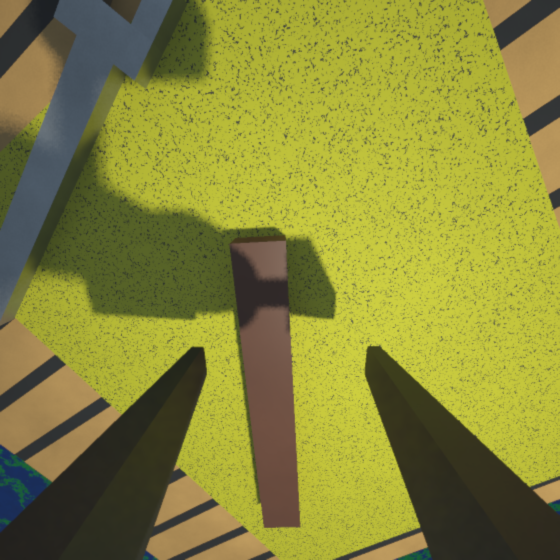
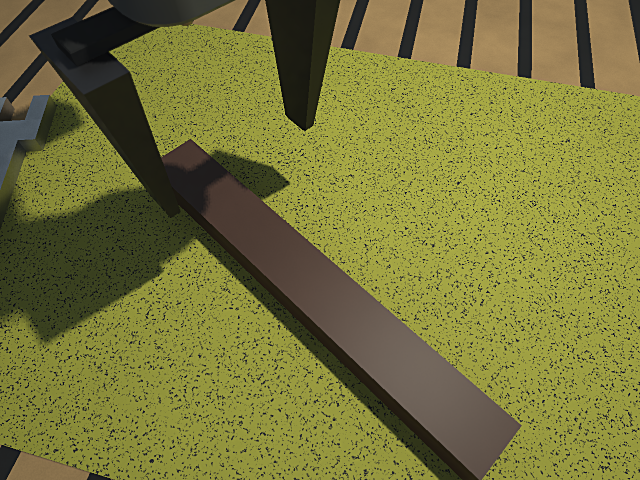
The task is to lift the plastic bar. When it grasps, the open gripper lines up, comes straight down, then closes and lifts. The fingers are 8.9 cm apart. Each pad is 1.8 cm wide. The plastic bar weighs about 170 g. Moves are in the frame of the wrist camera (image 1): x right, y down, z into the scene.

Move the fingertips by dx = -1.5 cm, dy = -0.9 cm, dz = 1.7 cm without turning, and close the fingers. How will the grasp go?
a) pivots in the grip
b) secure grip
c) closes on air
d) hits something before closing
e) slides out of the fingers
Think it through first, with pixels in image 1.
Open fingertips: [190, 337] and [332, 337]
Their height above the table: 3.1 cm
Way in: clear.
Between the pads: nothing. They close 1.0 cm short of it.
Answer: c
